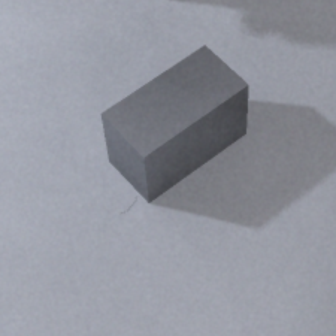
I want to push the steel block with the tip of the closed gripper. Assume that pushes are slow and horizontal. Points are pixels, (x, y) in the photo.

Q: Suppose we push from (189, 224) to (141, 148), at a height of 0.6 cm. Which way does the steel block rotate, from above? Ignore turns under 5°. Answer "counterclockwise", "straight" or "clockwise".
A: clockwise
